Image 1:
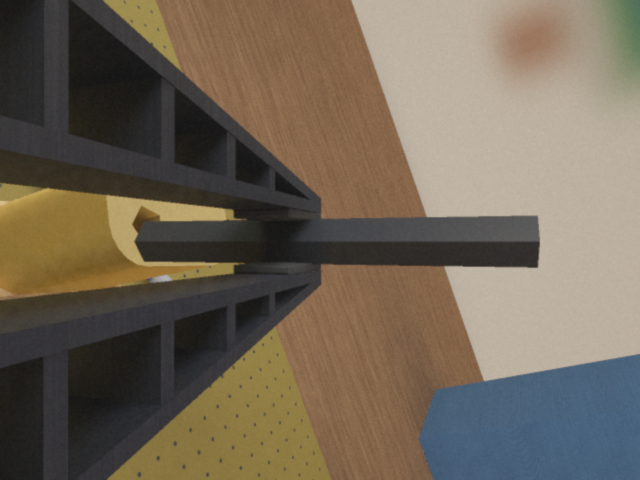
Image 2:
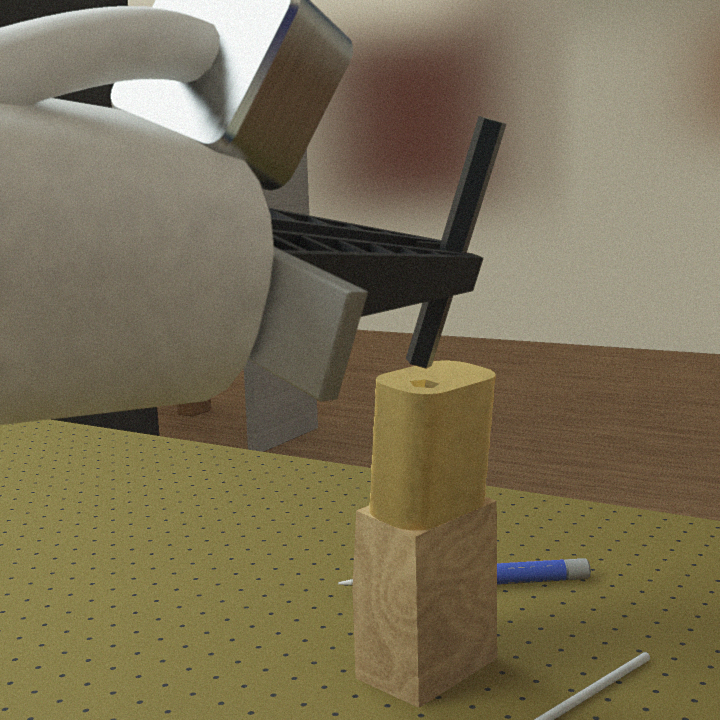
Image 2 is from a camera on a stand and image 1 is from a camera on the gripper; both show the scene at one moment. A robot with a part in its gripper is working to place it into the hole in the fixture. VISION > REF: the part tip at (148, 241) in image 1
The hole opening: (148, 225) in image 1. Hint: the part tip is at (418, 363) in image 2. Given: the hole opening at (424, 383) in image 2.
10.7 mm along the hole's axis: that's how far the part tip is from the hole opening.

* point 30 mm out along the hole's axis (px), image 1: (245, 199)
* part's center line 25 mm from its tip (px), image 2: (440, 291)
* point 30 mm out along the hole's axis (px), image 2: (430, 297)
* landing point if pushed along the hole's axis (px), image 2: (416, 394)
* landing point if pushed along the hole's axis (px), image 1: (114, 250)

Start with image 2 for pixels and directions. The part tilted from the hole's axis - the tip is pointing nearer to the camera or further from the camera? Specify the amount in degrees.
1 degree further

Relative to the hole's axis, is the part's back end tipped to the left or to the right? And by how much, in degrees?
13 degrees right

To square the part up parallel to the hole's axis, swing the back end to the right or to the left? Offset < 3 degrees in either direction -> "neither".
left

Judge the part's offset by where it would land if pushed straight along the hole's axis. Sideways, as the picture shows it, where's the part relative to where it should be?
Too far left

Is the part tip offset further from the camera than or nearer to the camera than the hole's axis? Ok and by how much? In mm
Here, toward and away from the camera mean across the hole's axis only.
13 mm nearer

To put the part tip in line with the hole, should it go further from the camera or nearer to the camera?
further
